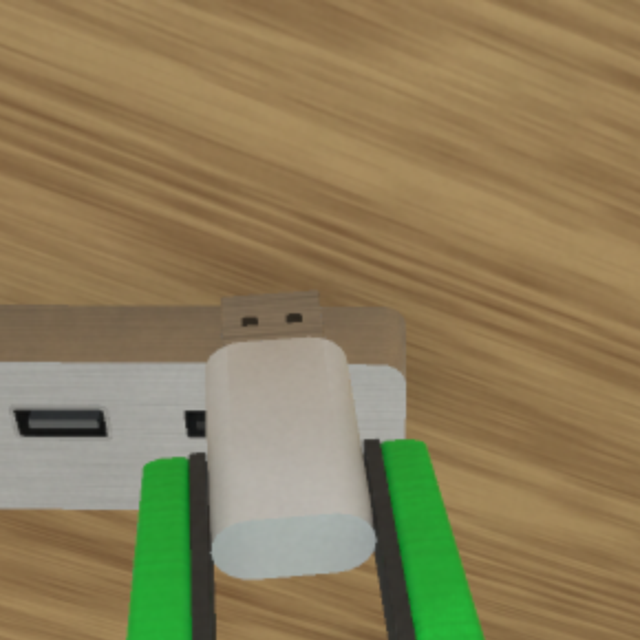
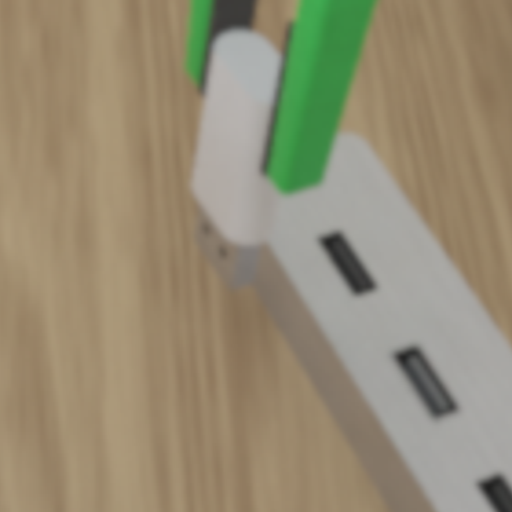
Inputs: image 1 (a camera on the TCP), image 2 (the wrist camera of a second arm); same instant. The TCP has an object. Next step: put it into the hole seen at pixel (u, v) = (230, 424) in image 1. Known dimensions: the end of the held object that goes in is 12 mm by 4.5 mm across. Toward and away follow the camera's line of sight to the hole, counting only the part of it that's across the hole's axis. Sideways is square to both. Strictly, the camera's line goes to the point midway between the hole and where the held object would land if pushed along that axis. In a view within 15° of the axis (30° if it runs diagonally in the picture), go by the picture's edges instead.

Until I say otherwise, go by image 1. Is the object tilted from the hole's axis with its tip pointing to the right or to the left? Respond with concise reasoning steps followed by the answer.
Tip at [270, 307]
30 mm back along its center line: [286, 470]
If it were straight, that would be at [247, 467]
The difference has a component of 39.1 px to the right
At about 9.43 px/mm, that's 39.1 / 9.43 = 4.1 mm
Its back end leans asin(4.1 / 30) = 8° that way, so its tip points to the left
Answer: left
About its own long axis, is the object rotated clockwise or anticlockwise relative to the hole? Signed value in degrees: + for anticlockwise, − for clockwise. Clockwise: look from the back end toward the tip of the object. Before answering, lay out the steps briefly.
Across its tip, its midline runs from [221, 311] to [318, 304]
Matched to the hole, that would run from [221, 311] to [318, 304]
So it's rolled about 0°
Answer: 0
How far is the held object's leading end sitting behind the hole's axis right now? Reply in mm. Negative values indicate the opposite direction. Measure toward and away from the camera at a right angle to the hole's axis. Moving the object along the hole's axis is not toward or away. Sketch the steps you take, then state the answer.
Image 1: tip at [270, 307], hole at [230, 424]
Image 2: tip at [222, 261], hole at [347, 262]
Let g be the gap along the axis, d the offset away from image 1's camera, and s the offset to the right in image 1
s ≈ 2.7 mm
In image 1 it looks -15.0 mm out along the axis: 0.64 g + 0.77 d - 0.01 s = -15.0
In image 2 it looks -18.1 mm across the axis (right is positive): 0.8 d - 0.6 s = -18.1
Solving: g = 1.4 mm, d = -20.6 mm
Answer: -20.6
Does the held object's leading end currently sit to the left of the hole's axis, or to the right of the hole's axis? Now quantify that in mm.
right, 2.7 mm
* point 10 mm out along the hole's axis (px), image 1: [222, 473]
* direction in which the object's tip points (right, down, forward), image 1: [-0.09, -0.70, 0.70]
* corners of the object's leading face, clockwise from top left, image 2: [192, 239], [216, 232], [253, 284], [228, 292]
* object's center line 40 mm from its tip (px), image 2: [256, 73]
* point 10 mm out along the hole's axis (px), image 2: [361, 226]
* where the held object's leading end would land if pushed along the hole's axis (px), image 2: [221, 266]
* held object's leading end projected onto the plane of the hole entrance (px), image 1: [271, 301]
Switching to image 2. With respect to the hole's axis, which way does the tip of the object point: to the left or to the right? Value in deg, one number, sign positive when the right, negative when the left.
5
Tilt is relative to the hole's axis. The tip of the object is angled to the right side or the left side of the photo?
It is angled to the right side.
